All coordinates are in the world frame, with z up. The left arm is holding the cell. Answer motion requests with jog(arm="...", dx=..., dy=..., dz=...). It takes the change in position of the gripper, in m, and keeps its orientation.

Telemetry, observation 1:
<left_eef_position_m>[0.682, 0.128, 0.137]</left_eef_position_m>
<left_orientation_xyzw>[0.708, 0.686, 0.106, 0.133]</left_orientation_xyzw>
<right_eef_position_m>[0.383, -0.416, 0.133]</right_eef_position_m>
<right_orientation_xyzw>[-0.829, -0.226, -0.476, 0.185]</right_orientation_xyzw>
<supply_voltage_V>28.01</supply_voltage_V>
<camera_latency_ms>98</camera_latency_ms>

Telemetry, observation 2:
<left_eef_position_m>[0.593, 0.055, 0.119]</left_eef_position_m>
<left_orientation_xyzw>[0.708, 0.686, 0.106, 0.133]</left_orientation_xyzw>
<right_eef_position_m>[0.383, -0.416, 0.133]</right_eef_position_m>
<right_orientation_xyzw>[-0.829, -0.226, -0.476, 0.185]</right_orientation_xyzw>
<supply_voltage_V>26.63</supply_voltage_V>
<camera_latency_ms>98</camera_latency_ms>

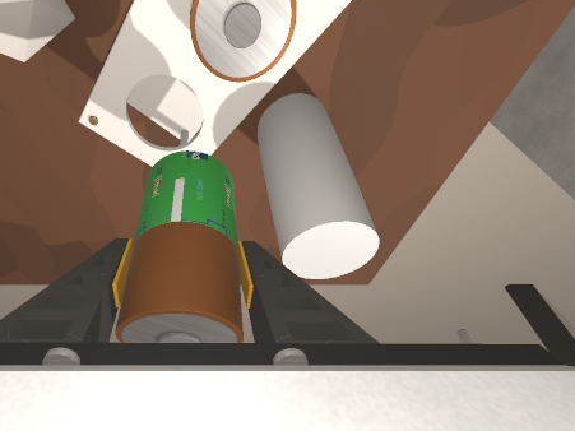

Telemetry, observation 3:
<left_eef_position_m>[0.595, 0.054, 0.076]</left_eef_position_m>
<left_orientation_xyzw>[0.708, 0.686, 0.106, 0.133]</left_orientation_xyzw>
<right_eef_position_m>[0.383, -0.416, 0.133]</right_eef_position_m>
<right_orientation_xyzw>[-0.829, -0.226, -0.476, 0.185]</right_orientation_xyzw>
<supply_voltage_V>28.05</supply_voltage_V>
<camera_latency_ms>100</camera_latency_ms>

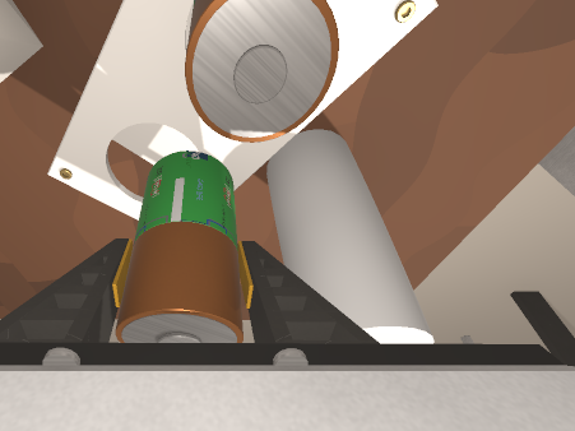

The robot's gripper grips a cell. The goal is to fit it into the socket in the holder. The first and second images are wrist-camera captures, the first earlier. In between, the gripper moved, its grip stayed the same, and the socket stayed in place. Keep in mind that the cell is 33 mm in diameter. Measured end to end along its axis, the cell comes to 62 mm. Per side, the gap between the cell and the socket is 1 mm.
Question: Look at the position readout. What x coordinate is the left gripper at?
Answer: 0.595 m
